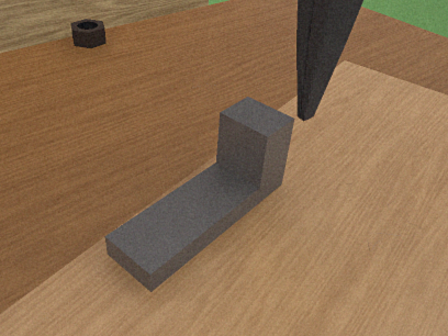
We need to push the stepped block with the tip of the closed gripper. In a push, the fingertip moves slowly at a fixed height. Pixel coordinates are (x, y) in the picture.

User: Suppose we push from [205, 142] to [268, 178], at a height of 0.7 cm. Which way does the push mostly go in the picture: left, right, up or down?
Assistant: right

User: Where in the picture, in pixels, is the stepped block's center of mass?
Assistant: [223, 181]

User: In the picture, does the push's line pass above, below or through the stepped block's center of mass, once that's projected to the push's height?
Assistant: Above it

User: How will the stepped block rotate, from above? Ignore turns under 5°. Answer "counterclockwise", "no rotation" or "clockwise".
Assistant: clockwise
